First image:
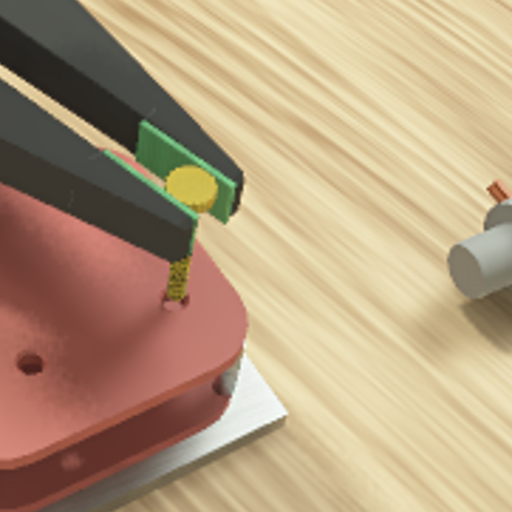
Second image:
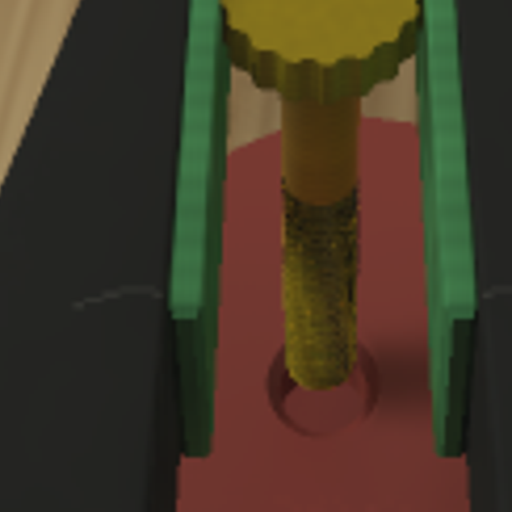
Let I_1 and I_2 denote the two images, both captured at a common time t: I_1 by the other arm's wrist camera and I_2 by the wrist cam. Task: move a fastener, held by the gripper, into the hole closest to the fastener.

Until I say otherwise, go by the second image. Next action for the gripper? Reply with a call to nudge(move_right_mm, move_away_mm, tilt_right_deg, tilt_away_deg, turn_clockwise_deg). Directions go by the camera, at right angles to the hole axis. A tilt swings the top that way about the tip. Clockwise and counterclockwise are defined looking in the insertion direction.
nudge(0.1, -0.2, 0, 0, 0)
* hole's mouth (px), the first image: (174, 299)
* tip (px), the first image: (176, 292)
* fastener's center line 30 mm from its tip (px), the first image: (190, 193)
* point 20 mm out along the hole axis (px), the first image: (182, 236)
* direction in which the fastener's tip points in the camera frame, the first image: [-0.02, 0.56, 0.83]
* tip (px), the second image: (320, 358)
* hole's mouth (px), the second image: (323, 382)
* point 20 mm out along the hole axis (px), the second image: (323, 172)
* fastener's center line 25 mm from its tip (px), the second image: (320, 78)
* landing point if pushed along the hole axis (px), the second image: (320, 379)
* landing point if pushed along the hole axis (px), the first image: (175, 299)
